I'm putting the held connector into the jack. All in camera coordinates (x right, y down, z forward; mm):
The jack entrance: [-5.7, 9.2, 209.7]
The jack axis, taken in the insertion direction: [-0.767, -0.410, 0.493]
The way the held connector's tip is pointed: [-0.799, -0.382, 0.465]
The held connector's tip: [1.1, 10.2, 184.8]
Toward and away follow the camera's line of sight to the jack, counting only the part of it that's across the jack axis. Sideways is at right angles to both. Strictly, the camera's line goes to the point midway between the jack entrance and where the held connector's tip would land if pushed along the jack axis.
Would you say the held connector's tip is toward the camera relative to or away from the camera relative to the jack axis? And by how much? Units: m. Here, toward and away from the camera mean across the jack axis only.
Toward, 0.0186 m
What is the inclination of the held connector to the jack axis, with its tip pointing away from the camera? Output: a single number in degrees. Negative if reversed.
-2
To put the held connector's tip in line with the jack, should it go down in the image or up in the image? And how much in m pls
Down, 0.0013 m
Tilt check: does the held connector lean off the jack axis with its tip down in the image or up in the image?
Down
